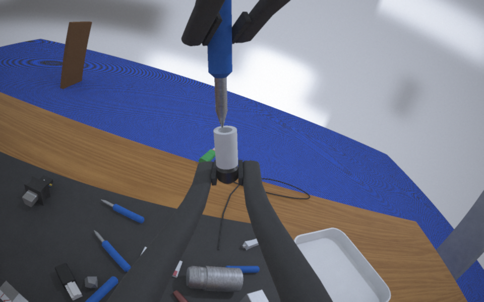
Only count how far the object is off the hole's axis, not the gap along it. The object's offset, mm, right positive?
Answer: -1.1 mm

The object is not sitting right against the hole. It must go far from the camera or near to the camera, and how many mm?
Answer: Near to the camera, by 2.7 mm.

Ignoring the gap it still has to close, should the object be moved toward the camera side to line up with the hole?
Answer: Yes

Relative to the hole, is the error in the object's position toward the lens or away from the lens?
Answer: Away from the lens
